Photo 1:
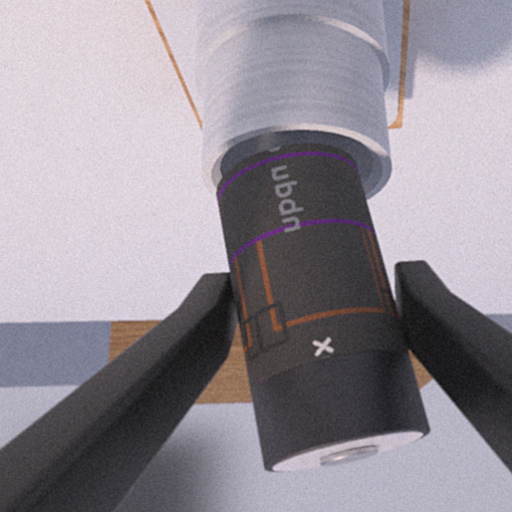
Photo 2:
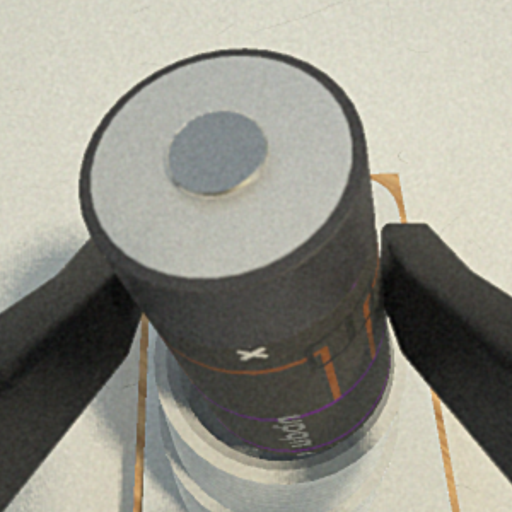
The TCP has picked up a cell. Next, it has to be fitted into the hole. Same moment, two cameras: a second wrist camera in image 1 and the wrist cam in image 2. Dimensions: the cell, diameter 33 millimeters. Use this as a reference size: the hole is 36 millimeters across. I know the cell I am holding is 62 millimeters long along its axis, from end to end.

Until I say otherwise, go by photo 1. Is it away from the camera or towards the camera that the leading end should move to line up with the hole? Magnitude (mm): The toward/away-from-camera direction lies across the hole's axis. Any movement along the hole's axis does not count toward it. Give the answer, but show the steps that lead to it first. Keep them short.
Photo 1: leading end at (287, 183), hole at (297, 177)
Photo 2: leading end at (293, 356), hole at (280, 351)
Let g be the gap along the axis, d the offset away from photo 1's camera, and s the offset to the right in photo 1
s ≈ -2.4 mm
In photo 1 it looks 1.4 mm out along the axis: 0.87 g + 0.49 d = 1.4
In photo 2 it looks -0.7 mm out along the axis: 0.38 g + 0.93 d + 0.01 s = -0.7
Solving: g = 2.6 mm, d = -1.8 mm
So: Away, 1.8 mm
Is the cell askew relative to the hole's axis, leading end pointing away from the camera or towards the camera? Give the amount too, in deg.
Away, 1°
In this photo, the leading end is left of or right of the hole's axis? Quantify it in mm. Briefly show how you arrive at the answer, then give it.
Leading end at (287, 183), hole at (297, 177)
Gap along the axis ≈ 2.6 mm
Pushed straight in, it lands at (287, 173)
Its miss has a component of 10.3 px left
Scale that way ≈ 4.31 px/mm
Offset = 10.3 / 4.31 = 2.4 mm
So: Left, 2.4 mm
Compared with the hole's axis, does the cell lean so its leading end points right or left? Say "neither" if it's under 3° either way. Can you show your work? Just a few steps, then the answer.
Leading end at (287, 183)
50 mm back along its center line: (335, 396)
If it were straight, that would be at (295, 403)
The difference has a component of 40.0 px right
At about 4.99 px/mm, that's 40.0 / 4.99 = 8.0 mm
Its tail end leans asin(8.0 / 50) = 9° that way, so its leading end points left
So: Left
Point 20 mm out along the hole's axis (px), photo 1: (301, 256)
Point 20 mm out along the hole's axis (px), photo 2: (281, 301)
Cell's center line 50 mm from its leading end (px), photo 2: (237, 207)
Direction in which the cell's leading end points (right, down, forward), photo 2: [0.18, 0.58, 0.80]
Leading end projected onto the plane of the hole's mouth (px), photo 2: (293, 362)
